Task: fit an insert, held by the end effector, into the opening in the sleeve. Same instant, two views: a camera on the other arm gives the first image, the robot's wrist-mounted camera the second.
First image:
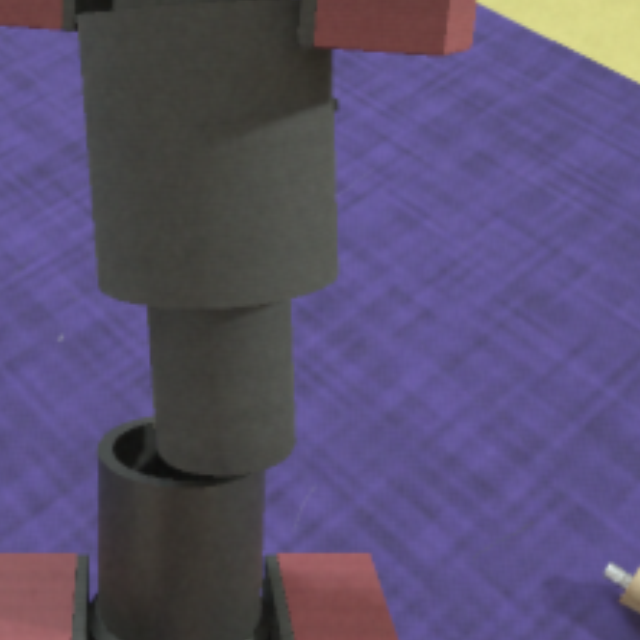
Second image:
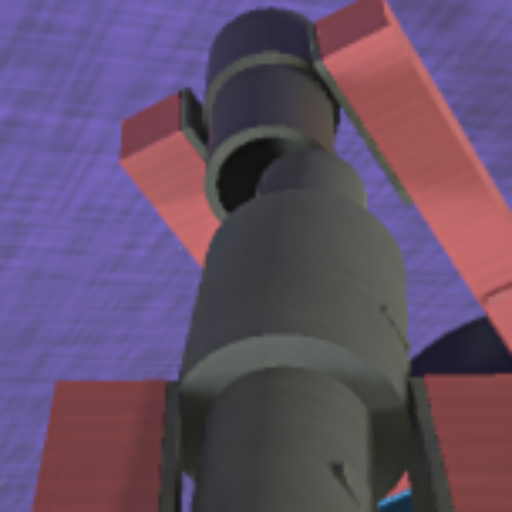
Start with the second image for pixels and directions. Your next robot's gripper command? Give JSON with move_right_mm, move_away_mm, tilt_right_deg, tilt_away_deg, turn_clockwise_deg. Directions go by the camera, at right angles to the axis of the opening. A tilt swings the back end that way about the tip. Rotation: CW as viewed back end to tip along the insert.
{"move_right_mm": -6.3, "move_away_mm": -0.8, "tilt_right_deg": 5, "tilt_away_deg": 0, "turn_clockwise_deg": 0}
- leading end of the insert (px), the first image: x=226, y=447
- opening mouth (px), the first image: x=181, y=448
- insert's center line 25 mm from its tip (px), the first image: x=215, y=248
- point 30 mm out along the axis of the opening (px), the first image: x=185, y=216
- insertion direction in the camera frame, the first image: [0.00, 0.97, 0.25]
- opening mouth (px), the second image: x=271, y=185
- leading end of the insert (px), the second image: x=311, y=194
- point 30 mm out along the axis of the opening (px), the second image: x=271, y=301
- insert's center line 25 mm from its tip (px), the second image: x=303, y=290
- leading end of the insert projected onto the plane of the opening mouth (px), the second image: x=311, y=188
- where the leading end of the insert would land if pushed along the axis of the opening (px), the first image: x=225, y=460

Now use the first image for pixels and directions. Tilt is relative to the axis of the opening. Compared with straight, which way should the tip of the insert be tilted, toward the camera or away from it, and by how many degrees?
Away from the camera, 2°

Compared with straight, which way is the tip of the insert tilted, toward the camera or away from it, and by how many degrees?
Toward the camera, 2°
